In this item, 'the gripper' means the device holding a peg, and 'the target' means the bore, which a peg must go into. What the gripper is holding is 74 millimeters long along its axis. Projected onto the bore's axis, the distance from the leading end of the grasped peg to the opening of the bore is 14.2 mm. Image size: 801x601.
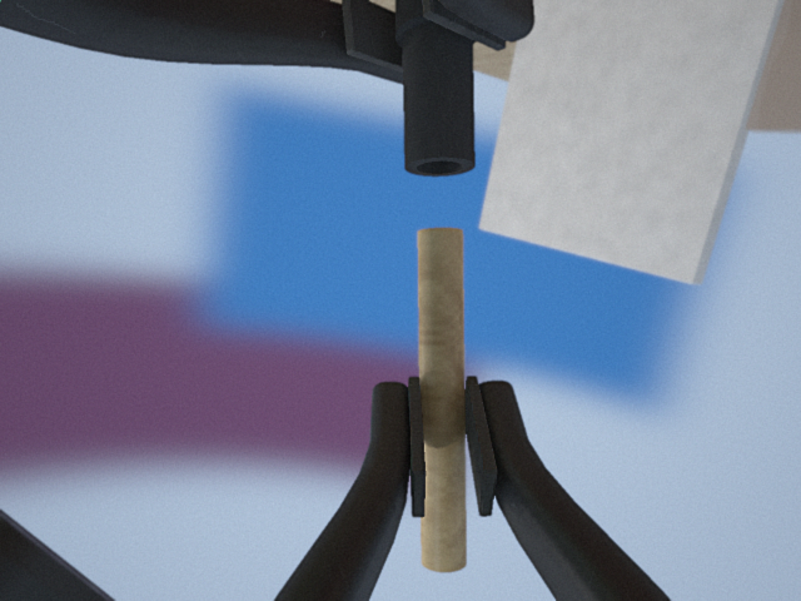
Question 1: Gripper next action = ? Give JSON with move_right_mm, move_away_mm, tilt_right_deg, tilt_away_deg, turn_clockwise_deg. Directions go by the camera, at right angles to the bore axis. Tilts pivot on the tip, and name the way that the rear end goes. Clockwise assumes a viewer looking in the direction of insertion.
{"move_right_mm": 0.1, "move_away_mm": 0.0, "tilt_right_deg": 0, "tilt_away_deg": 0, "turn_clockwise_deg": 0}
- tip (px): [440, 231]
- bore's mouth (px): [439, 167]
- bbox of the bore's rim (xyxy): [416, 161, 463, 173]
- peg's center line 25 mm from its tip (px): [441, 343]
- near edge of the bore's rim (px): [439, 161]
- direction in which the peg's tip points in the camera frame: [-0.01, -1.00, 0.01]
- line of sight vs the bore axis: 75°
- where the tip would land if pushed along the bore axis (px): [439, 167]
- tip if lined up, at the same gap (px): [440, 230]
